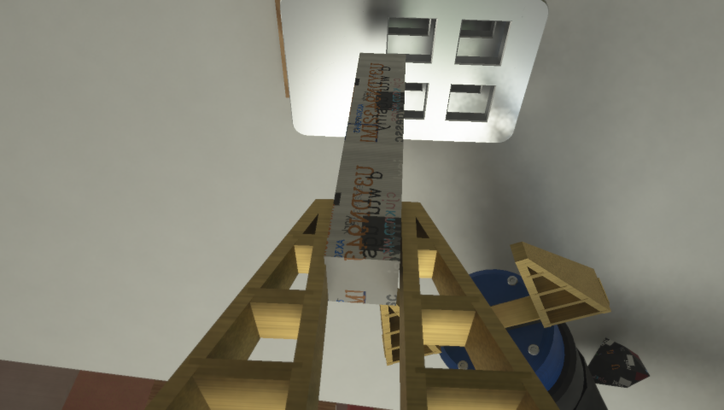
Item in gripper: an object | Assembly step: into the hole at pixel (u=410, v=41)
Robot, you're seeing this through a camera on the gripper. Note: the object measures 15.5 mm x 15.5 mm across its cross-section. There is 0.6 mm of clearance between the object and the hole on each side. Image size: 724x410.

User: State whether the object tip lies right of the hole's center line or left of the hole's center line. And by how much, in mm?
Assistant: 10 mm left
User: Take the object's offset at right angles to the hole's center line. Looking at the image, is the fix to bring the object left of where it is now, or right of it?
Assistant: The fix is to bring it right.
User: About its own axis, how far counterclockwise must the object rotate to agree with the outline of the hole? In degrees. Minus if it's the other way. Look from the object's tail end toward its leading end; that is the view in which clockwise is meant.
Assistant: -1
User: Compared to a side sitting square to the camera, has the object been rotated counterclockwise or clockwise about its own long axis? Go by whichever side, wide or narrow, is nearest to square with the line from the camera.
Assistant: counterclockwise
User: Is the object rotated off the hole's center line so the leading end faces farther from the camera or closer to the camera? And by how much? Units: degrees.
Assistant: 2° farther
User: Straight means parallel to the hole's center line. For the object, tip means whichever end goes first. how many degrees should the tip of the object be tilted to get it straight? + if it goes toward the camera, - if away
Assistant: +2°
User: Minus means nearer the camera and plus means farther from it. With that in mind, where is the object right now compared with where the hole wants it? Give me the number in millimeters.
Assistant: +3 mm
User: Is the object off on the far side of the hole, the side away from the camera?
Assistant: Yes
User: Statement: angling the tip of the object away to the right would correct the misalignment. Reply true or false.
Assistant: false
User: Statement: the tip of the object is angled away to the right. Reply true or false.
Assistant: true
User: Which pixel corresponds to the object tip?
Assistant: (381, 74)
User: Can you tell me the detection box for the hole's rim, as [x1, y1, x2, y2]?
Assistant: [386, 18, 436, 62]
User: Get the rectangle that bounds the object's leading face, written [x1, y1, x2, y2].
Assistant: [359, 52, 405, 95]
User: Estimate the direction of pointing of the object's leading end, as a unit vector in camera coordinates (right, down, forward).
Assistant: [0.08, -0.69, 0.72]
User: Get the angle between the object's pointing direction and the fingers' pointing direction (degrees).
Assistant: 3
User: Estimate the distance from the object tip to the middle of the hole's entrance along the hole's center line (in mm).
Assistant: 17
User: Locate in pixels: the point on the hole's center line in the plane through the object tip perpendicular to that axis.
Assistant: (412, 65)
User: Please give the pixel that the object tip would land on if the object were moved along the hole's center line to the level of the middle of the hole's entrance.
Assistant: (382, 49)
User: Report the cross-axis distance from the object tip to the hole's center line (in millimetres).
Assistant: 11
